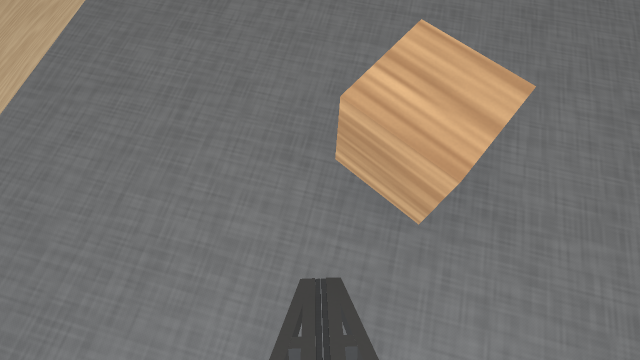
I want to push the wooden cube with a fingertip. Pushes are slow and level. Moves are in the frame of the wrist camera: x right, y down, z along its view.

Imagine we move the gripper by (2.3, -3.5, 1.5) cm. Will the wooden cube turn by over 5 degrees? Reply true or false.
false

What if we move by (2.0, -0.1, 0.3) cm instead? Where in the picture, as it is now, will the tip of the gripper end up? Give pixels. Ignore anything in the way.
(383, 276)
